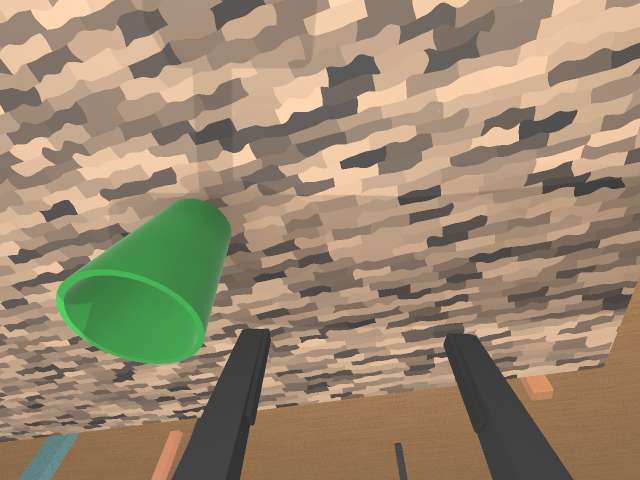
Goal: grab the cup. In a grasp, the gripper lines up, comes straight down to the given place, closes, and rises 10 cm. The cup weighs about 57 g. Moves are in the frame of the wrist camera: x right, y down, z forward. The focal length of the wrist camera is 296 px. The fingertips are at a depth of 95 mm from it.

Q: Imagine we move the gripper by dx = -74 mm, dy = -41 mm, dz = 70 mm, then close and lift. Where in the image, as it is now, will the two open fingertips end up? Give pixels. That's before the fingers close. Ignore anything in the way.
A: [159, 220] and [259, 222]

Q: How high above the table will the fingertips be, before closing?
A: 46 mm

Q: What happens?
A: A finger hits the cup on the way in.
